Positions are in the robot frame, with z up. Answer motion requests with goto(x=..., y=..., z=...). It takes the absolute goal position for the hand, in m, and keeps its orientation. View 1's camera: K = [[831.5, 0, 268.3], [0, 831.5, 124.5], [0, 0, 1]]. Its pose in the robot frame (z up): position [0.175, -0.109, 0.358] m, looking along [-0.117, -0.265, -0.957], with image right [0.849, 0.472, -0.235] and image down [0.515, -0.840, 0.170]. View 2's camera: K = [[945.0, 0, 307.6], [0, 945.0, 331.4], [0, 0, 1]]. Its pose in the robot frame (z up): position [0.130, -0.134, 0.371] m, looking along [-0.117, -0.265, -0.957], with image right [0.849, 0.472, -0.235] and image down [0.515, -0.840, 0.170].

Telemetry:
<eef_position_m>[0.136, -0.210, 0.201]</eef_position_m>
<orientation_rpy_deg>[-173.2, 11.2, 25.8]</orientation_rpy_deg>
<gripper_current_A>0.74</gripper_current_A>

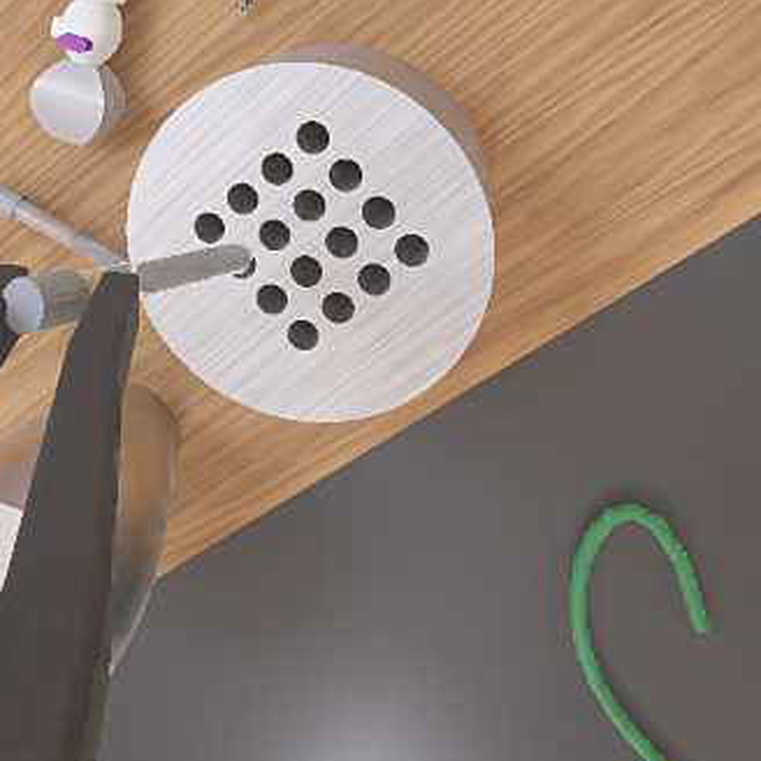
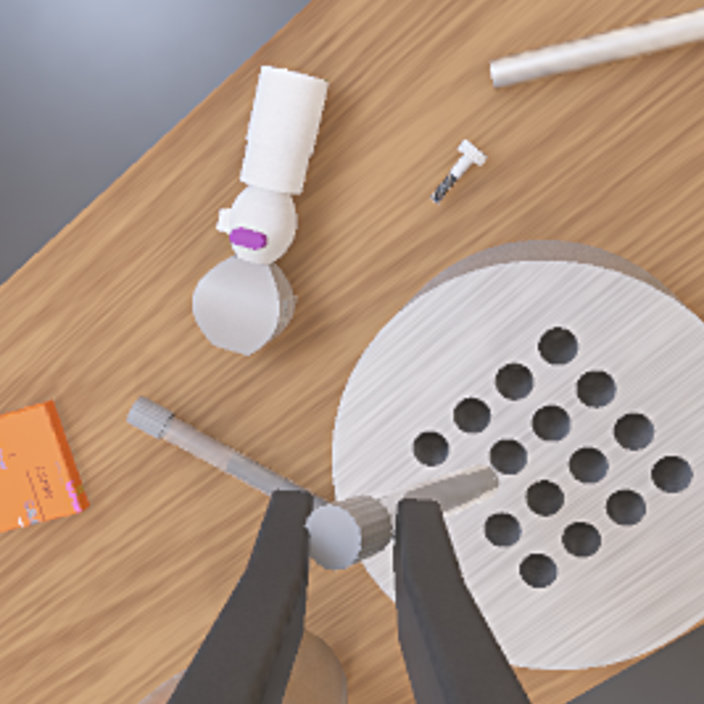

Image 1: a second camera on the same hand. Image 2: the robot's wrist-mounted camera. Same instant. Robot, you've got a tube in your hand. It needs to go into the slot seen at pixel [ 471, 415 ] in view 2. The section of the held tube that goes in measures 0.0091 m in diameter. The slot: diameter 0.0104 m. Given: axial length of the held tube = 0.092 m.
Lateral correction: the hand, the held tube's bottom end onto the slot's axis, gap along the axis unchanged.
goto(x=0.124, y=-0.202, z=0.201)
